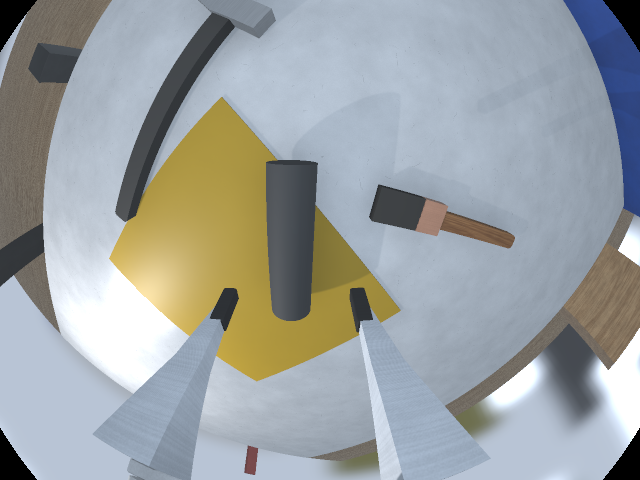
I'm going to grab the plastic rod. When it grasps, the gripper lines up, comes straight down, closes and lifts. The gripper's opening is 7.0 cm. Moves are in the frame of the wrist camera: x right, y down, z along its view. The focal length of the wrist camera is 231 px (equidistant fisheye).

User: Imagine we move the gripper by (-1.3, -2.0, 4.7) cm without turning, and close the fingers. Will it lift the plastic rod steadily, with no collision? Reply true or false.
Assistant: false
